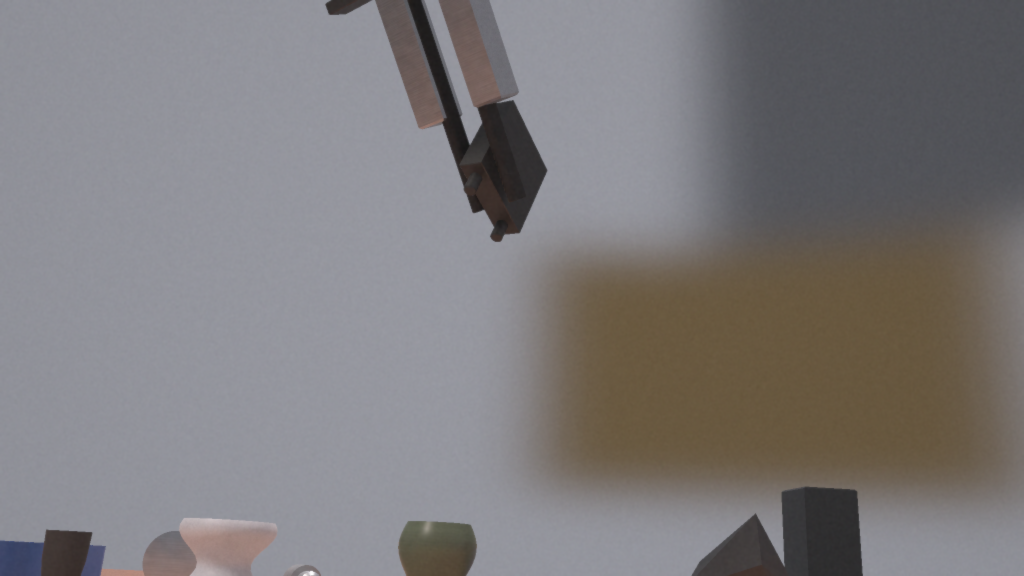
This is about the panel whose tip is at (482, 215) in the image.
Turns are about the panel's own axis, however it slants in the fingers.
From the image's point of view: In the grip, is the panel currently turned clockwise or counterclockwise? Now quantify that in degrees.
Clockwise, 9°
